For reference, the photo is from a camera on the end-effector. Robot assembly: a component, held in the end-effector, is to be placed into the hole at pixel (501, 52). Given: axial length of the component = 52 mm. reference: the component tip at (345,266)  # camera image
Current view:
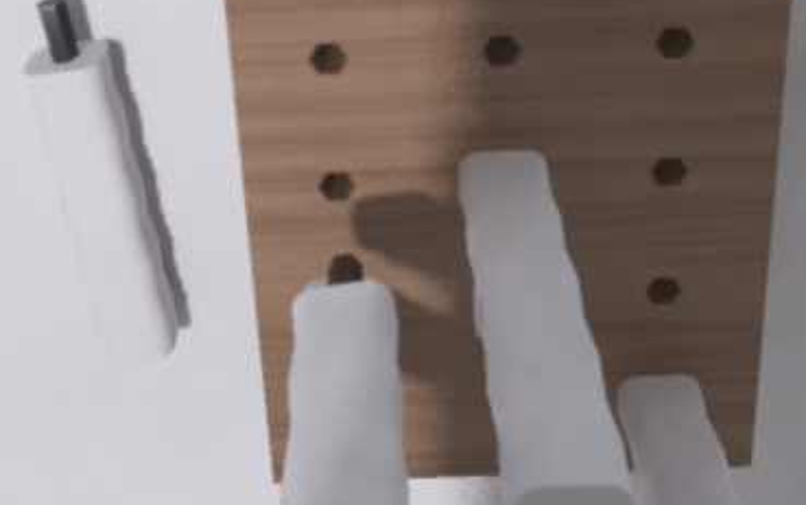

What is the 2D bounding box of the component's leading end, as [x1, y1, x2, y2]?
[328, 252, 362, 279]
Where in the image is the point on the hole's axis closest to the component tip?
(516,110)
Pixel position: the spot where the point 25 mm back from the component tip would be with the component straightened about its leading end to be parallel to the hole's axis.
(342,465)
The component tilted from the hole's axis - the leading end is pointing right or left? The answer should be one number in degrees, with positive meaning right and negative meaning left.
-1
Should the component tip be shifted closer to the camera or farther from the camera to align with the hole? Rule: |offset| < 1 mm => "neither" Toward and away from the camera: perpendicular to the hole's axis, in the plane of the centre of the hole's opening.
Closer
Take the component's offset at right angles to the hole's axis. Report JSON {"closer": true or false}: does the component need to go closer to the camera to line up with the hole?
{"closer": true}
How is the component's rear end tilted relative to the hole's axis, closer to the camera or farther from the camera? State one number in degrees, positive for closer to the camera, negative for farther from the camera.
0
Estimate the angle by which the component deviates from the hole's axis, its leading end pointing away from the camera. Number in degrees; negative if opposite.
0
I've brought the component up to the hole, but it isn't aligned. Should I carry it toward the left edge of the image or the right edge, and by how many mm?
The right edge, 18.5 mm
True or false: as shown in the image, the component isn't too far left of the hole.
False
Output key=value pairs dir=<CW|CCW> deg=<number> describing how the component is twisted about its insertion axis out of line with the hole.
dir=CCW deg=6
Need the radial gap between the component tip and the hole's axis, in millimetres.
24.7 mm
